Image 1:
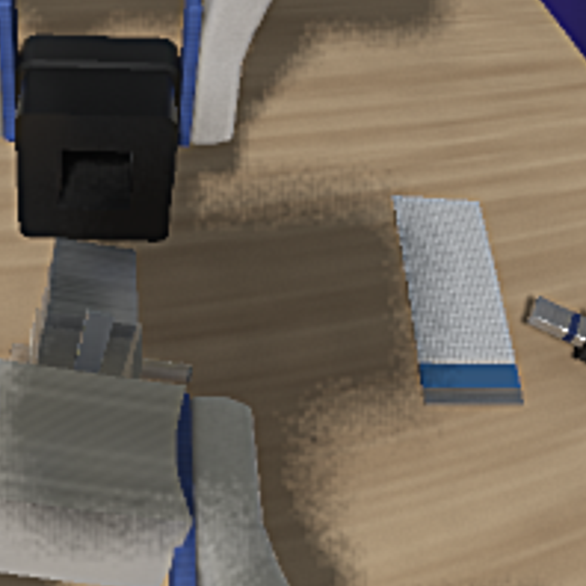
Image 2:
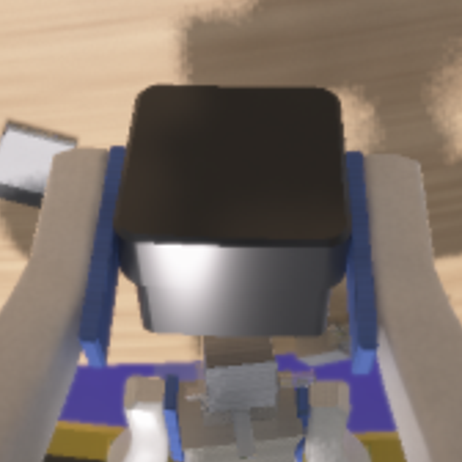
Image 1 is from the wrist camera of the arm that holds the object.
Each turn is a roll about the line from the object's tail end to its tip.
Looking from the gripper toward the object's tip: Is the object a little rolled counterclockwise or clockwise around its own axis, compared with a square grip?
clockwise

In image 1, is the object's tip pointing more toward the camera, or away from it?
away

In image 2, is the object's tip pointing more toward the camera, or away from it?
toward

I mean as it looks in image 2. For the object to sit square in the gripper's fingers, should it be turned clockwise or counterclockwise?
clockwise

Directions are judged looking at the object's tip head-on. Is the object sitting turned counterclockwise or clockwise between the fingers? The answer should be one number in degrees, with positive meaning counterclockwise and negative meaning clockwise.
9

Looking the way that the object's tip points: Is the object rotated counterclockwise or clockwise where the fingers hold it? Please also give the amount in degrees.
9° clockwise
